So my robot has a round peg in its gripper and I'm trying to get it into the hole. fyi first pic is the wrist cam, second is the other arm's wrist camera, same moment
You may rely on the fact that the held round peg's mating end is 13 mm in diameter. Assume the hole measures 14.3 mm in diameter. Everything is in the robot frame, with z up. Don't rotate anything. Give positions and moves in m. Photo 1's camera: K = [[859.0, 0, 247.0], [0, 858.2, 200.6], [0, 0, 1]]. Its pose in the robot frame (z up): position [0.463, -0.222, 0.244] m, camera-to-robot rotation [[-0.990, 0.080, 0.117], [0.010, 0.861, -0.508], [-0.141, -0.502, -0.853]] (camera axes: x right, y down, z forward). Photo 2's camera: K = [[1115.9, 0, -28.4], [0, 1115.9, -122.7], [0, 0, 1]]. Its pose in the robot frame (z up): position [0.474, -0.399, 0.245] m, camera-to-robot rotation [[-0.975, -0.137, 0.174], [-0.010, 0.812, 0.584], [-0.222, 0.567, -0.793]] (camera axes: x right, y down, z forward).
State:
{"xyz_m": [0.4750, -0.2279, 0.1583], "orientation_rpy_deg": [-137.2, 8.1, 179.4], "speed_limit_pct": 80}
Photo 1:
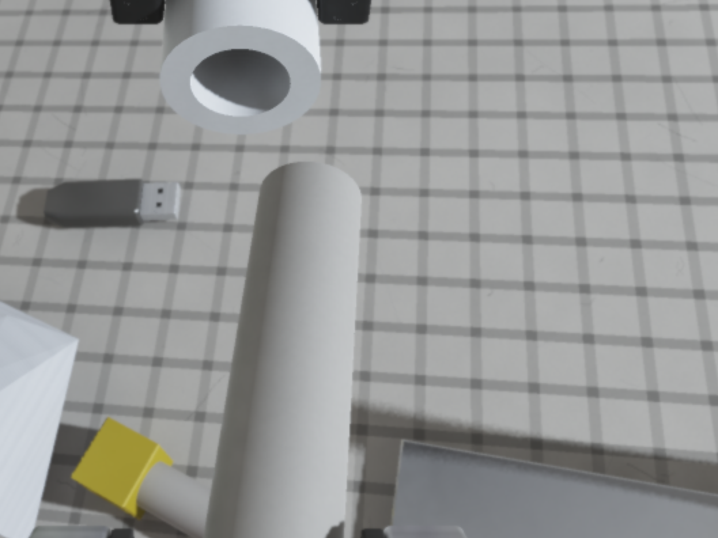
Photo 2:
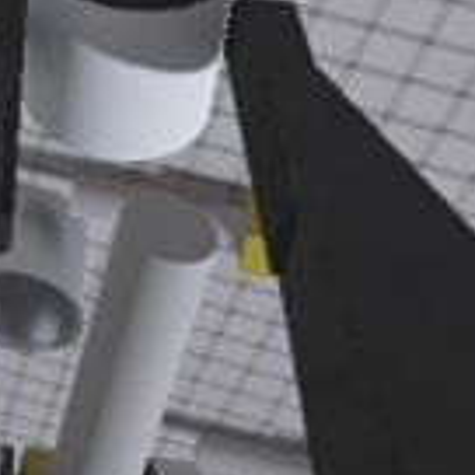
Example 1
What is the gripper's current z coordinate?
0.1583

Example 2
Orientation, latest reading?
[-137.2, 8.1, 179.4]

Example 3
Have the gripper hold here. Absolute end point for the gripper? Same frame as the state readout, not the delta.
[0.4750, -0.2279, 0.1583]
